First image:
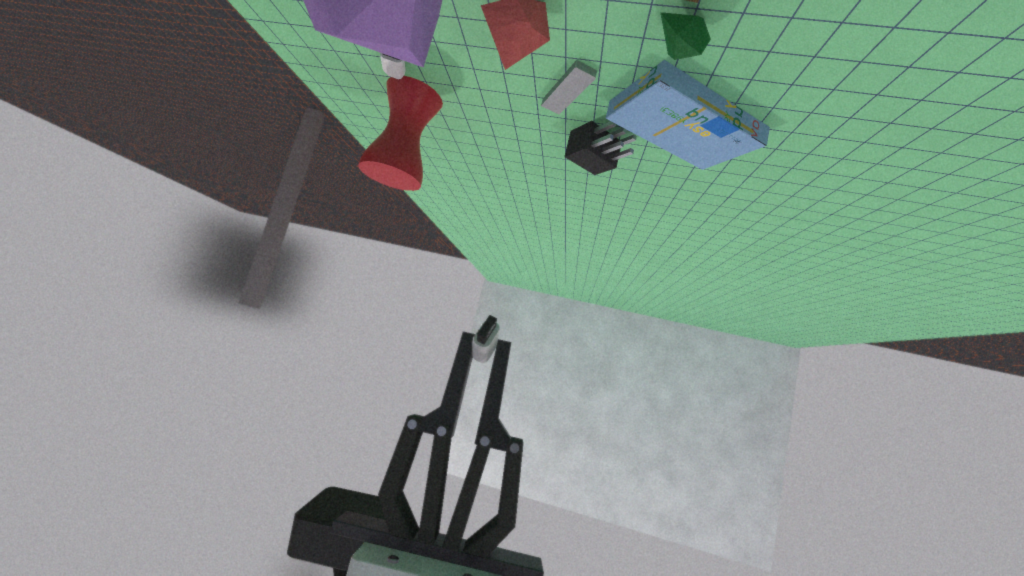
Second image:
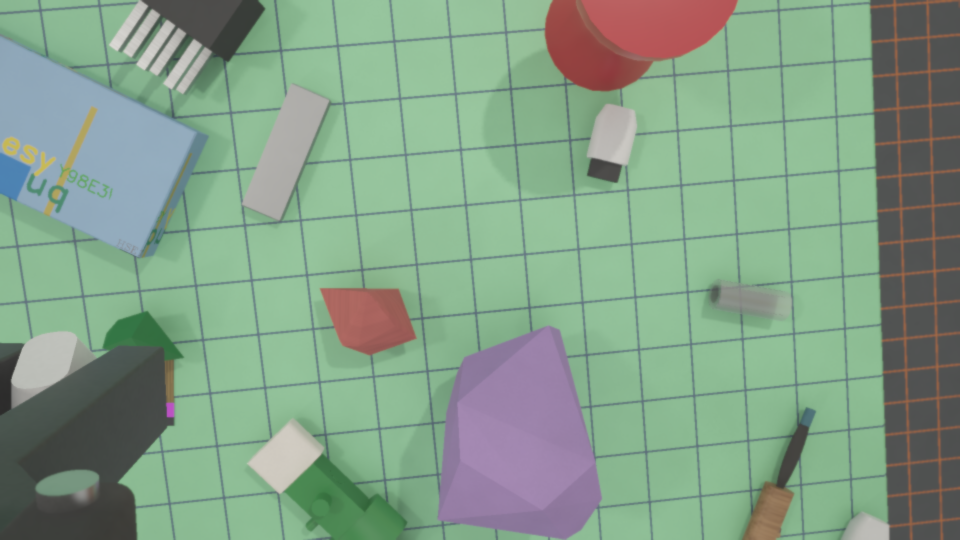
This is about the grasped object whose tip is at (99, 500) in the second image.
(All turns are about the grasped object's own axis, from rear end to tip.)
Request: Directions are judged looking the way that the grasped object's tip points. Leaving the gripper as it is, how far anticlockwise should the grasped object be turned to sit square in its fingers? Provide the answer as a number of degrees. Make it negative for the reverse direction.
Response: -16.0
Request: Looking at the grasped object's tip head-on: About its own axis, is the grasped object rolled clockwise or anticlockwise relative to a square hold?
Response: clockwise
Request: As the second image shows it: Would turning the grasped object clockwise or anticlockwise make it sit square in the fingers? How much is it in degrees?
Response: 16.0° clockwise
